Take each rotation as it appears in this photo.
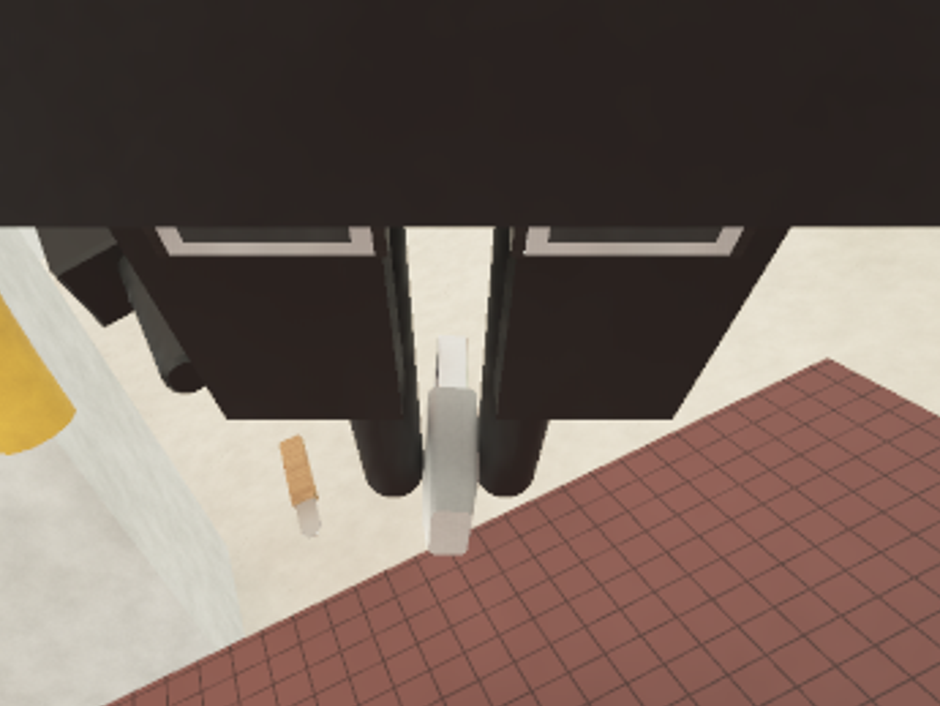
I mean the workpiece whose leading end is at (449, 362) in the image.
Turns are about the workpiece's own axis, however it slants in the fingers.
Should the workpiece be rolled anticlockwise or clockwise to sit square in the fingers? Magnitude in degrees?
5° anticlockwise
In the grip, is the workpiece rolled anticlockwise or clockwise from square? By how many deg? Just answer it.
5° clockwise
